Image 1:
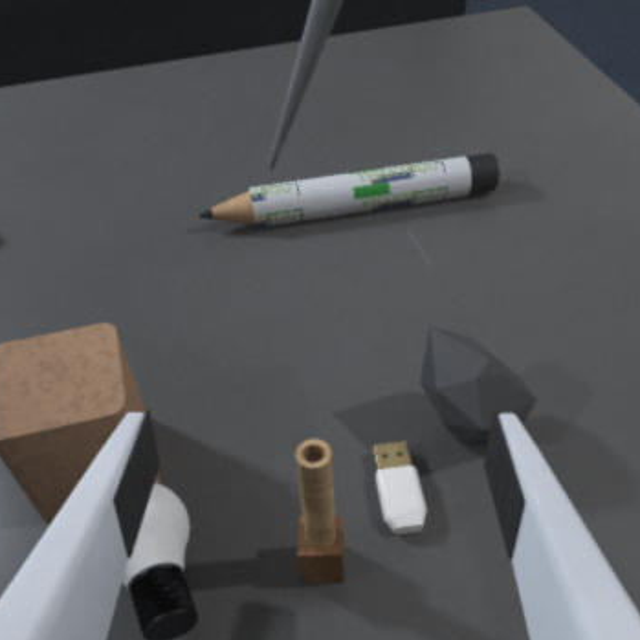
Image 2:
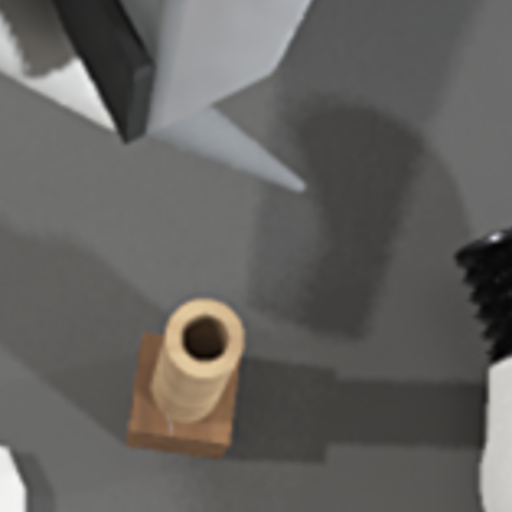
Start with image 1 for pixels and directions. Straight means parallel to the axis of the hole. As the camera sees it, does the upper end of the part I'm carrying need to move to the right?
No
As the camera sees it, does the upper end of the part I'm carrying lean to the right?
Yes
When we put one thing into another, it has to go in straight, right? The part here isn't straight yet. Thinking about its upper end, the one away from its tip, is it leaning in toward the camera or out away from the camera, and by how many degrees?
Out away from the camera, 3 degrees.
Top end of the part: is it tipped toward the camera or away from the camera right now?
away
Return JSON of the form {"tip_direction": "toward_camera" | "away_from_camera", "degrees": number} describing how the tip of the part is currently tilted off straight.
{"tip_direction": "toward_camera", "degrees": 3}
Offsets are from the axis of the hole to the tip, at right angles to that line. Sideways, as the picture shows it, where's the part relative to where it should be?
Too far left
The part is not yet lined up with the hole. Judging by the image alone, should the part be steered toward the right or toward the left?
Toward the right
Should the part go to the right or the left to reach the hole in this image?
The right
